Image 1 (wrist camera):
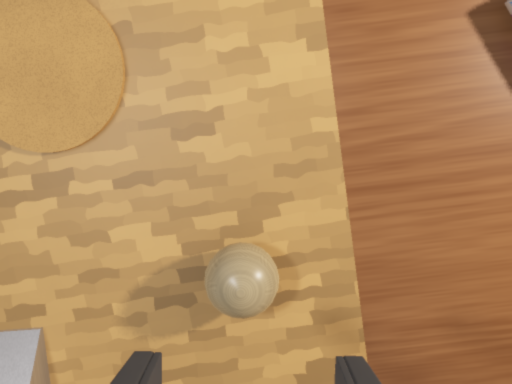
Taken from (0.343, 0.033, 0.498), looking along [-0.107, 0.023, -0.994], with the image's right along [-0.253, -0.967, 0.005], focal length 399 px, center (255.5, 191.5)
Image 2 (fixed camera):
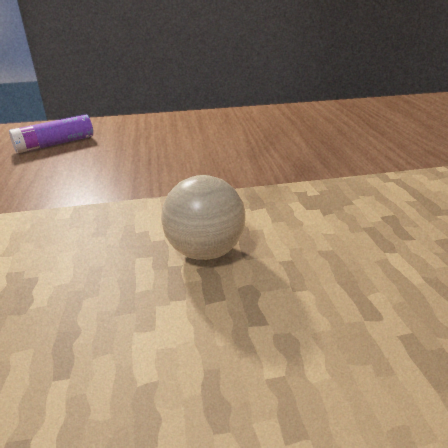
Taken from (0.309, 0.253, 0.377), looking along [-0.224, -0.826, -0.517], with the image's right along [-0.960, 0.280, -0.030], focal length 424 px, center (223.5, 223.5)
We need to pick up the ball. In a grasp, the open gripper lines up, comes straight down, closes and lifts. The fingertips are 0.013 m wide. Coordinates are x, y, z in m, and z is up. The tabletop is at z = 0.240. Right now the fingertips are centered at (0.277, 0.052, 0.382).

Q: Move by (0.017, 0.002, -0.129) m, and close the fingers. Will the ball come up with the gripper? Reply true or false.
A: false

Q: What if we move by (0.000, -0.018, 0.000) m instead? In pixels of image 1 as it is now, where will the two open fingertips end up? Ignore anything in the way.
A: (218, 357) and (391, 361)

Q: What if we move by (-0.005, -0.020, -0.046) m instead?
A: (235, 309) and (360, 312)

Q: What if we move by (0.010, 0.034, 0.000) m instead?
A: (46, 369) and (219, 373)
